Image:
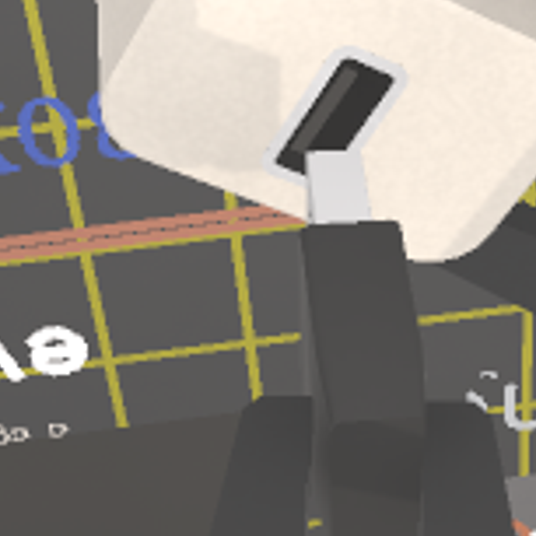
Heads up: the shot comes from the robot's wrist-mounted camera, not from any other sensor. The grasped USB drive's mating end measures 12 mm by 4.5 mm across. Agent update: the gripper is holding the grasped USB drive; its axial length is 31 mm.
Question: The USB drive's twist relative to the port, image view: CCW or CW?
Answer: CCW
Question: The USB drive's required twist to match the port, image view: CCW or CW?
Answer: CW
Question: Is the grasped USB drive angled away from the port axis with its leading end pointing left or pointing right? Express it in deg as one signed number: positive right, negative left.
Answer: 0
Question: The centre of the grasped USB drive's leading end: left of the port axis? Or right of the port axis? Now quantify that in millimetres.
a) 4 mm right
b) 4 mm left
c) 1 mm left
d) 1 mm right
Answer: c
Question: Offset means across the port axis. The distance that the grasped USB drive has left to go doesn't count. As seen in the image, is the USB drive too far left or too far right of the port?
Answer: Too far left
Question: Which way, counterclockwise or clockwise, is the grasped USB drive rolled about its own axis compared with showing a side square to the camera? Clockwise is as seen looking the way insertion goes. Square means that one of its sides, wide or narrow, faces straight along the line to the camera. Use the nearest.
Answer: Clockwise
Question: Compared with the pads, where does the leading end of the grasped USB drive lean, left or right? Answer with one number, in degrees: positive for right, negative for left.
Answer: -8
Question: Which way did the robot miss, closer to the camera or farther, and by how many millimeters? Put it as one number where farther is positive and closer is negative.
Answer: +2 mm
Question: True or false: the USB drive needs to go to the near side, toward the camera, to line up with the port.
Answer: True
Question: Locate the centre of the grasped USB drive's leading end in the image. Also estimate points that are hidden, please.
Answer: (332, 205)
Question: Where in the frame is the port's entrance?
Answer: (333, 121)
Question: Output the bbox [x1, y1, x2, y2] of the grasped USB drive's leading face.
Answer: [305, 146, 360, 259]
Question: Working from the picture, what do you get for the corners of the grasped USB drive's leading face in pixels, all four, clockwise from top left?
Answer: (305, 150), (360, 146), (358, 256), (306, 259)
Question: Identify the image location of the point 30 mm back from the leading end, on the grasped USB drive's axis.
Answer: (374, 477)
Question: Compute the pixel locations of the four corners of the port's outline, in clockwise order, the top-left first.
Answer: (345, 55), (397, 77), (322, 182), (272, 162)
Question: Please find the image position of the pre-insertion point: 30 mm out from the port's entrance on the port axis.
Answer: (374, 373)
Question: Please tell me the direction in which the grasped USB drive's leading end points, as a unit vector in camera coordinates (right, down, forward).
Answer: [-0.12, -0.77, 0.62]
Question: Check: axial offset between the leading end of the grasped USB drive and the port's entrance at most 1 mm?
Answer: No
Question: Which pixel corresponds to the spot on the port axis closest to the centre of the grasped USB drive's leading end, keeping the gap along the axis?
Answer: (344, 186)
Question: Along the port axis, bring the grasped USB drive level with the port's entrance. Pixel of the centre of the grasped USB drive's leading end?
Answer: (322, 139)
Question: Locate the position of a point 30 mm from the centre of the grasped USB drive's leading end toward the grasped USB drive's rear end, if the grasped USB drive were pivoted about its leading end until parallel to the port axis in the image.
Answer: (374, 477)
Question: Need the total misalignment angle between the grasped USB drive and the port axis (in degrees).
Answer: 0°
